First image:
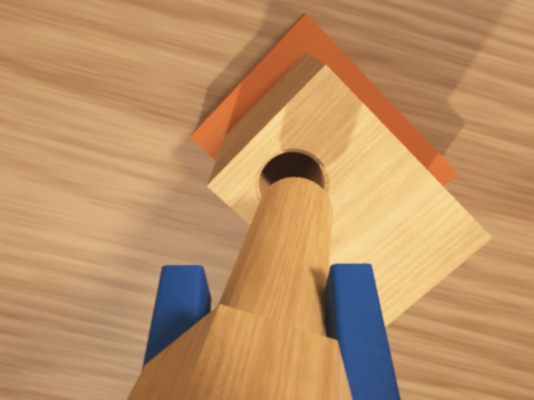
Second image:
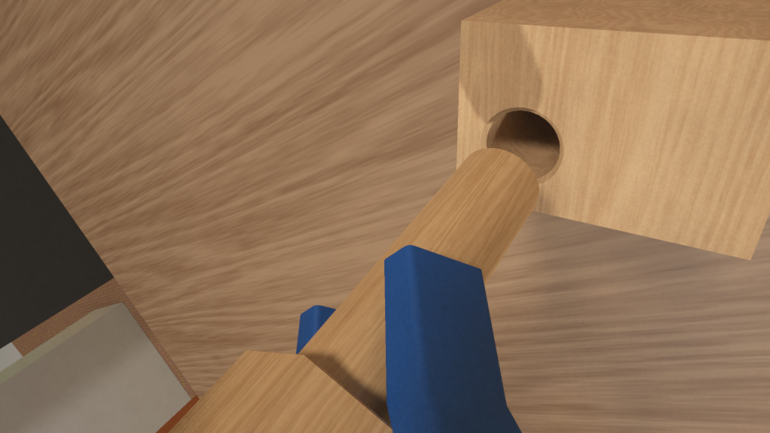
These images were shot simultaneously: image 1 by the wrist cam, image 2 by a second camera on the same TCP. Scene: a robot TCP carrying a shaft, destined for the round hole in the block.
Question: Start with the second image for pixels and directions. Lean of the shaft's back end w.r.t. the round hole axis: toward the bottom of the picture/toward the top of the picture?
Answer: Down

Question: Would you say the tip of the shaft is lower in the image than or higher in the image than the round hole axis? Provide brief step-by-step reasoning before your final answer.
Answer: Tip at (498, 184), round hole at (520, 148)
Gap along the axis ≈ 21.2 mm
Pushed straight in, it lands at (524, 153)
Its miss has a component of 3.8 px toward the bottom of the picture
Scale that way ≈ 3.21 px/mm
Offset = 3.8 / 3.21 = 1.2 mm
Answer: Lower

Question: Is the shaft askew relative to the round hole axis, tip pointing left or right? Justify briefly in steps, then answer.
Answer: Tip at (498, 184)
50 mm back along its center line: (397, 320)
If it were straight, that would be at (407, 296)
The difference has a component of 11.3 px left
At about 4.9 px/mm, that's 11.3 / 4.9 = 2.3 mm
Its back end leans asin(2.3 / 50) = 3° that way, so its tip points right
Answer: Right
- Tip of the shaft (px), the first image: (295, 212)
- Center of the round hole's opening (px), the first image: (292, 185)
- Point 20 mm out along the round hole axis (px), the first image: (295, 205)
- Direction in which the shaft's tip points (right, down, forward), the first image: [0.14, -0.39, 0.91]
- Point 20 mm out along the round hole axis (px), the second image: (496, 176)
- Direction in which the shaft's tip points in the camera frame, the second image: [0.54, -0.58, 0.61]
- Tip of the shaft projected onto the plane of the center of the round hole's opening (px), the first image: (291, 190)

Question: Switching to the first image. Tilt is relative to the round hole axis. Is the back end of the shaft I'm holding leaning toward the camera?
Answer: No.

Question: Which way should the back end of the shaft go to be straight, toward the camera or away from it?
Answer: Toward the camera, by 3°.
